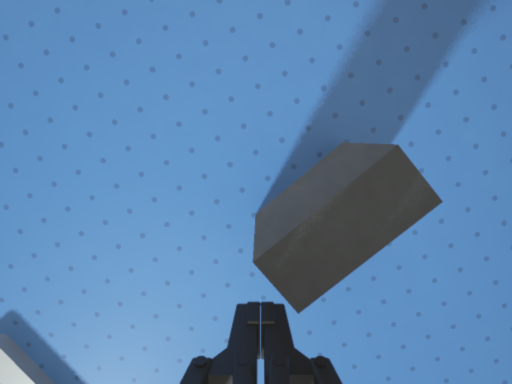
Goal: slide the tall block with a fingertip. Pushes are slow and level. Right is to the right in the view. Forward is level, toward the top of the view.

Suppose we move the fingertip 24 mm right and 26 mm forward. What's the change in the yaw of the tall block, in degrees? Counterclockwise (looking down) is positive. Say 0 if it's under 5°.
10
